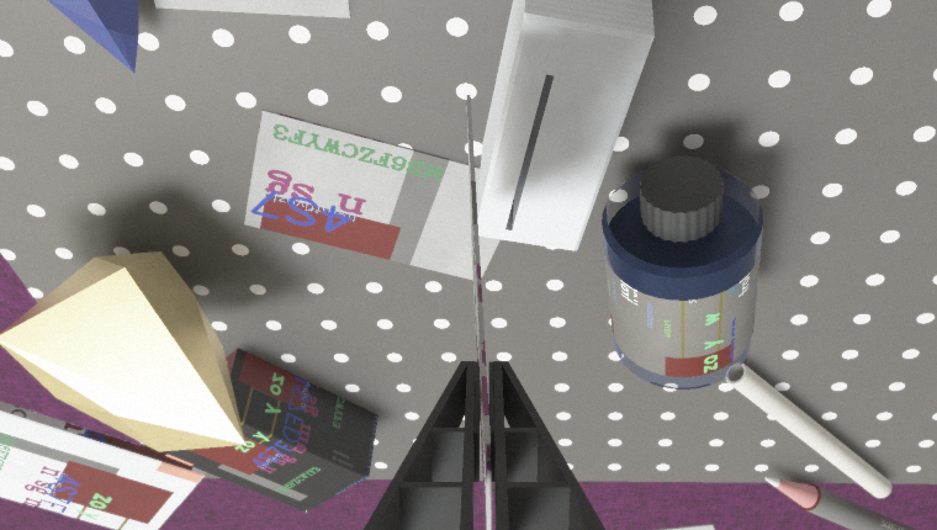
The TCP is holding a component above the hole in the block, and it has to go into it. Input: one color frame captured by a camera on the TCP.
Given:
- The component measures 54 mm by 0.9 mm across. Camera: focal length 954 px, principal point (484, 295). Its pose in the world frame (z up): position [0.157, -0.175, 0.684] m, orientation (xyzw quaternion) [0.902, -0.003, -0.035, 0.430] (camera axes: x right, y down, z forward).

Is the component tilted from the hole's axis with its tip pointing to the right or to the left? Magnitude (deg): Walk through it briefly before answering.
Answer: Tip at (471, 182)
50 mm back along its center line: (480, 354)
If it were straight, that would be at (454, 352)
The difference has a component of 26.4 px to the right
At about 4.83 px/mm, that's 26.4 / 4.83 = 5.5 mm
Its rear end leans asin(5.5 / 50) = 6° that way, so its tip points to the left
Final answer: Left, 6 deg
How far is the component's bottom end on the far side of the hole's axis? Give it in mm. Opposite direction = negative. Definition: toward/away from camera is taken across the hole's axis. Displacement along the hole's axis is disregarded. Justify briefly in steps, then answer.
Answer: Tip at (471, 182), hole at (527, 159)
Gap along the axis ≈ 18.8 mm
Pushed straight in, it lands at (476, 129)
Its miss has a component of 25.7 px nearer to the camera
Scale that way ≈ 2.94 px/mm
Offset = 25.7 / 2.94 = 8.7 mm
Final answer: -8.7
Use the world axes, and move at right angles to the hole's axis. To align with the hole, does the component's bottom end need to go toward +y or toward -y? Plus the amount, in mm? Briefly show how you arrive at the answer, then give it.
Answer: Move to the right ≈ 13.6 mm, along [1.00, -0.08, 0.00]
Move further from the camera ≈ 8.7 mm, along [-0.08, -1.00, 0.00]
y: 13.6 × -0.08 + 8.7 × -1.0 = -9.8 mm
Final answer: -y, 9.8 mm
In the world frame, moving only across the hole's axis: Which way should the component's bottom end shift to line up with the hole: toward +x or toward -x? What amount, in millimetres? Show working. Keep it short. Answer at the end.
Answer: Move to the right ≈ 13.6 mm, along [1.00, -0.08, 0.00]
Move further from the camera ≈ 8.7 mm, along [-0.08, -1.00, 0.00]
x: 13.6 × 1.0 + 8.7 × -0.08 = 12.9 mm
Final answer: +x, 12.9 mm
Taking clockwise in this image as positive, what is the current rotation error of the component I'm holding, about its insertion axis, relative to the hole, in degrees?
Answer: -10°
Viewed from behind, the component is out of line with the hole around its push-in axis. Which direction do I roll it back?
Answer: Clockwise
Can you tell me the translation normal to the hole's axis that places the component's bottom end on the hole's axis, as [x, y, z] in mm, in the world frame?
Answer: [12.9, -9.7, 0.0]
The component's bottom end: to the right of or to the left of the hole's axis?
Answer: Left
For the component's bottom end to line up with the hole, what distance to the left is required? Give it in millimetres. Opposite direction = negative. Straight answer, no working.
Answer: -13.6
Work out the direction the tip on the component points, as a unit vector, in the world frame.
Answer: [-0.11, 0.02, -0.99]
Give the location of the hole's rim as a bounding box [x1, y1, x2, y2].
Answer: [505, 76, 553, 229]
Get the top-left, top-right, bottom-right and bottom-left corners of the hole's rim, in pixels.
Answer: (545, 76), (553, 77), (512, 229), (505, 228)
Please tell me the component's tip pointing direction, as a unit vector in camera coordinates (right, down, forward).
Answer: [-0.05, -0.79, 0.62]
